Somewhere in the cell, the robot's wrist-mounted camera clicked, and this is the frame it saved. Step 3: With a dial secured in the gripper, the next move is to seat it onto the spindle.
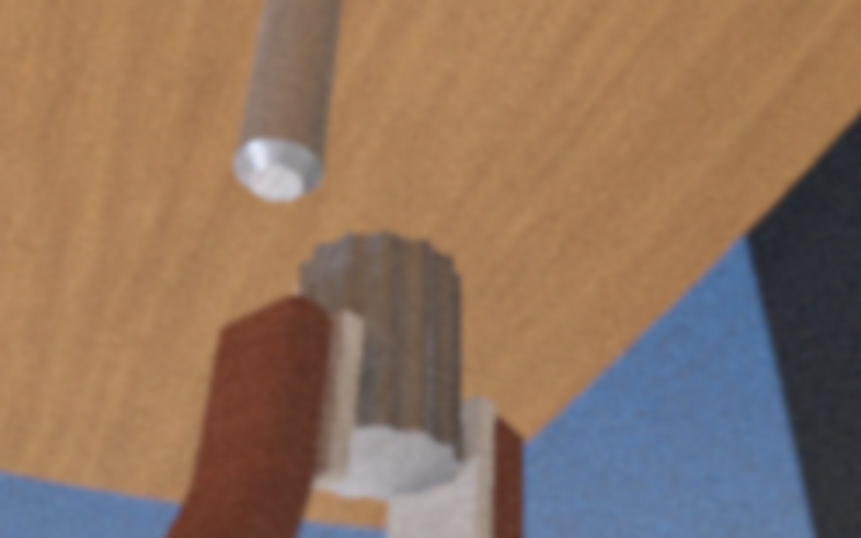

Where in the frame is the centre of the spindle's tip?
(276, 183)

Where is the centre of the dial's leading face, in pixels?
(379, 277)

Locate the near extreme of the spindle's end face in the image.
(276, 167)

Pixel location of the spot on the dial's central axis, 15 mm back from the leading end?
(374, 406)

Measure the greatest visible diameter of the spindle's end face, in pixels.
54

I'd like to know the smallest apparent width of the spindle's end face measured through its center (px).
33

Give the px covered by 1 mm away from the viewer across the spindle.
6.4

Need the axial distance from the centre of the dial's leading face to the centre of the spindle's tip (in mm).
2.2

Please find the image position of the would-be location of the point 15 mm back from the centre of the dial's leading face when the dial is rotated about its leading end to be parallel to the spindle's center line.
(370, 404)

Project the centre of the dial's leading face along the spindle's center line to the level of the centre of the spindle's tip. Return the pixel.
(380, 260)

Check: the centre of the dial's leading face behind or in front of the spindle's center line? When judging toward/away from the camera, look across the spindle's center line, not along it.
Behind

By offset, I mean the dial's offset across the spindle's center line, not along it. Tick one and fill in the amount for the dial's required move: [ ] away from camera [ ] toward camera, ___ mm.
Toward camera, 10.8 mm

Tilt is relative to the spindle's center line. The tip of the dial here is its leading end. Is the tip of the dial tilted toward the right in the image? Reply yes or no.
no

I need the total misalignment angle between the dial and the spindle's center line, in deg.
2
